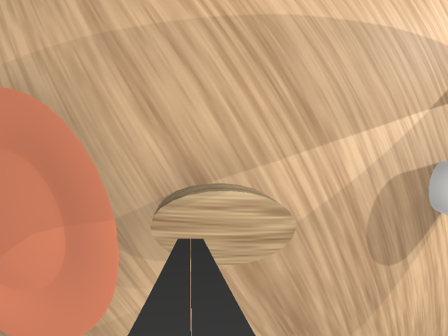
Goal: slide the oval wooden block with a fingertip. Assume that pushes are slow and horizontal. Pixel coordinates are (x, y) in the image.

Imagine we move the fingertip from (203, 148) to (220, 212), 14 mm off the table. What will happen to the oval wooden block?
It slides along with almost no turn.
